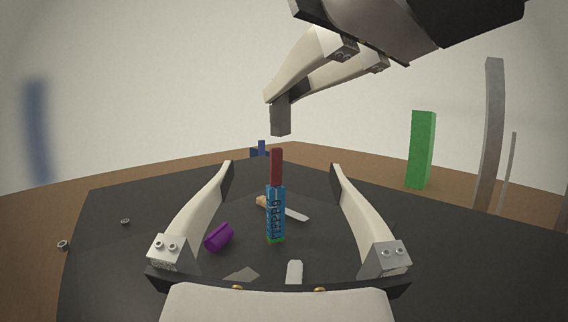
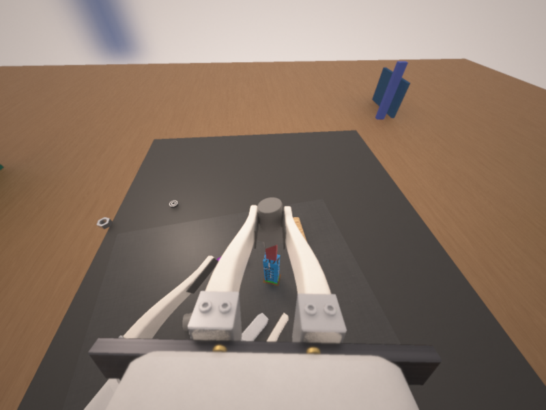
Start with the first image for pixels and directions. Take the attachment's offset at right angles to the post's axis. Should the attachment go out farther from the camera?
Yes
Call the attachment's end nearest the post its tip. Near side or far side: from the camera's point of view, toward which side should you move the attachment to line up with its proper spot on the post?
Far side
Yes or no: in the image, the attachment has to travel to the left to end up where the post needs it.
Yes
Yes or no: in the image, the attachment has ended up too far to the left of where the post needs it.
No
